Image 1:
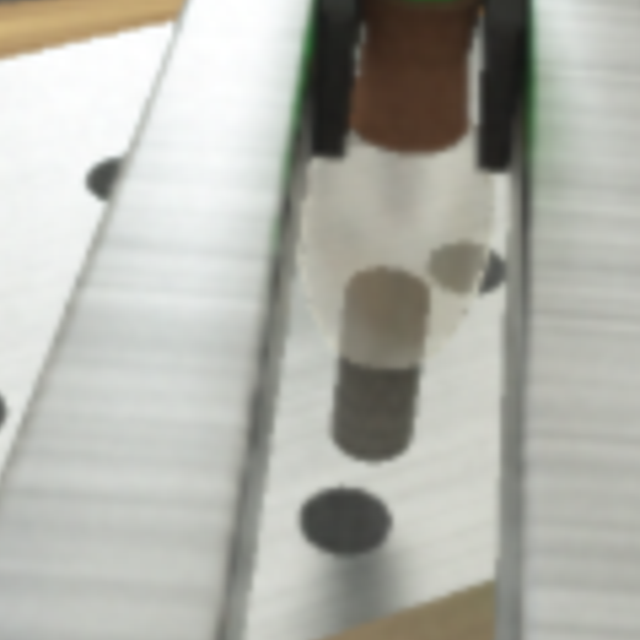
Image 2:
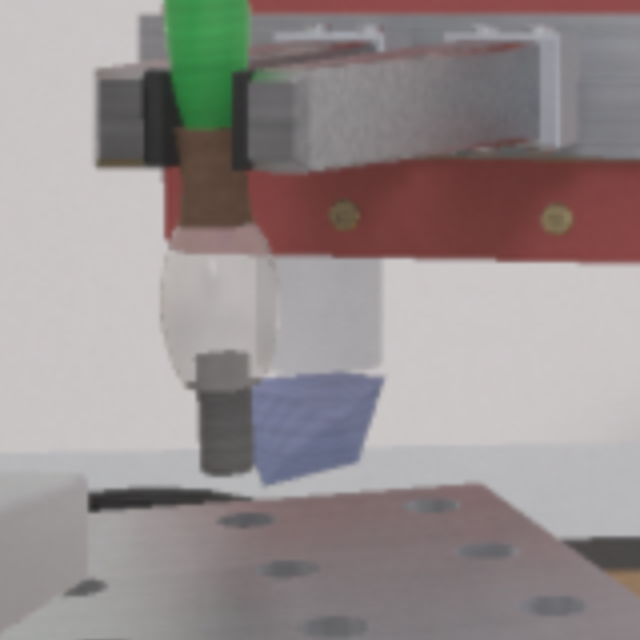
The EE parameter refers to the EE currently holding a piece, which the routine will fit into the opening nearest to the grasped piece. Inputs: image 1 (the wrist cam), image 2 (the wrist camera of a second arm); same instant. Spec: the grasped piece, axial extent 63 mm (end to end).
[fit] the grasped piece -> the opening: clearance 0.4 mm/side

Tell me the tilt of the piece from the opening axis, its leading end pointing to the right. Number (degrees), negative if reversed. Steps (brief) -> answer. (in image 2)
Leading end at [227, 470]
50 mm back along its center line: [206, 2]
If it were straight, that would be at [224, 2]
The difference has a component of 18.4 px to the left
At about 9.68 px/mm, that's 18.4 / 9.68 = 1.9 mm
Its upper end leans asin(1.9 / 50) = 2° that way, so its leading end points to the right
Answer: 2
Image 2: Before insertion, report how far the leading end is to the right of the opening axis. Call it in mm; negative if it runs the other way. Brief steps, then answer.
Leading end at [227, 470], opening at [247, 520]
Gap along the axis ≈ 5.9 mm
Pushed straight in, it lands at [228, 524]
Its miss has a component of 19.3 px to the left
Scale that way ≈ 9.47 px/mm
Offset = 19.3 / 9.47 = 2.0 mm
Answer: -2.0
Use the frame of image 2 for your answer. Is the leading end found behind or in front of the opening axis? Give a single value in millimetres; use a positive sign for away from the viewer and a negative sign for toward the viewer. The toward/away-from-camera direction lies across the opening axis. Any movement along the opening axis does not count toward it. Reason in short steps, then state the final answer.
Image 2: leading end at [227, 470], opening at [247, 520]
Image 1: leading end at [371, 435], opening at [345, 520]
Let g be the gap along the axis, d the offset away from image 2's camera, and s the offset to the right in image 2
s ≈ -2.0 mm
In image 2 it looks 5.3 mm out along the axis: 0.97 g + 0.24 d = 5.3
In image 1 it looks 5.8 mm out along the axis: 0.7 g - 0.68 d - 0.23 s = 5.8
Solving: g = 5.9 mm, d = -1.8 mm
Answer: -1.8
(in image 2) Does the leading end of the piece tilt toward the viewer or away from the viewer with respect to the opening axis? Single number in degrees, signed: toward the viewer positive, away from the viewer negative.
-1
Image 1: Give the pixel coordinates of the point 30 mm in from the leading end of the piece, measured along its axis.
[414, 72]
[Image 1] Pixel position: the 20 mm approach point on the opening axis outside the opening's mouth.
[361, 300]
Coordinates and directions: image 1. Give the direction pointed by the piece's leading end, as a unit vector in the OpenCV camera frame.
[-0.13, 0.83, 0.54]
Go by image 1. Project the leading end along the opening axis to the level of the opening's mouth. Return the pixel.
[366, 497]
